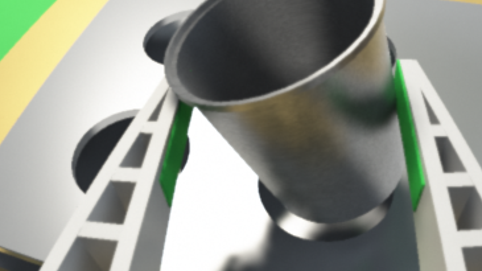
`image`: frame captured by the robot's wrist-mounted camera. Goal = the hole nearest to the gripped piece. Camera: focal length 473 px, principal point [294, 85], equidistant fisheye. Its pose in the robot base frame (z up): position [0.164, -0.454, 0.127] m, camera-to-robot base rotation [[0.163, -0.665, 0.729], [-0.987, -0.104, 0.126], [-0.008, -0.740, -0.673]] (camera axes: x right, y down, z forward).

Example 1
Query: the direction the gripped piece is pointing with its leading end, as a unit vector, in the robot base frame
[0.05, -0.33, -0.94]

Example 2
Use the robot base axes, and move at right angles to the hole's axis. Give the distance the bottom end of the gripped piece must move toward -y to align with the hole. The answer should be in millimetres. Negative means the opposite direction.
-3.3

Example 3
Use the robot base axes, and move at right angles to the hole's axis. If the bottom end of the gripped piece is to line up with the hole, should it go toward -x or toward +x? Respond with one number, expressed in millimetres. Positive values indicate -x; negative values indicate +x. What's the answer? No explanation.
+1.0

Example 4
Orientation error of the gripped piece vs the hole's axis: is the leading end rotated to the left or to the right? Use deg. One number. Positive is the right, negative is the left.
+20

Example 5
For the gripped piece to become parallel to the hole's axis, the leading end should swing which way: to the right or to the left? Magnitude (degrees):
20 deg left

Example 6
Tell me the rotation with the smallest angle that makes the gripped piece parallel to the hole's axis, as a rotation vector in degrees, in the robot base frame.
[19, 3, 0]

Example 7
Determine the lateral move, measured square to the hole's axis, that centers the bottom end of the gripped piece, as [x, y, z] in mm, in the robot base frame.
[-1.0, 3.3, 0.0]

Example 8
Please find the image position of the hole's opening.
[326, 181]

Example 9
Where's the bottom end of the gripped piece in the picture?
[338, 164]

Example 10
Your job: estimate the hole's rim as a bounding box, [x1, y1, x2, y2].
[257, 130, 394, 241]

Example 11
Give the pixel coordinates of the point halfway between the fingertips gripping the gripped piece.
[295, 72]

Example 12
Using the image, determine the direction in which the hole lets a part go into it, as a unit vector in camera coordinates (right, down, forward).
[0.01, 0.74, 0.67]

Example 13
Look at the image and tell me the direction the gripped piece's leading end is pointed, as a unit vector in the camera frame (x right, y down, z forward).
[0.34, 0.70, 0.63]

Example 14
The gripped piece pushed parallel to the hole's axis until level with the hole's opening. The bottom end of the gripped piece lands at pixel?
[336, 179]

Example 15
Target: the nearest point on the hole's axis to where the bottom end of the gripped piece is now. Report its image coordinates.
[327, 165]
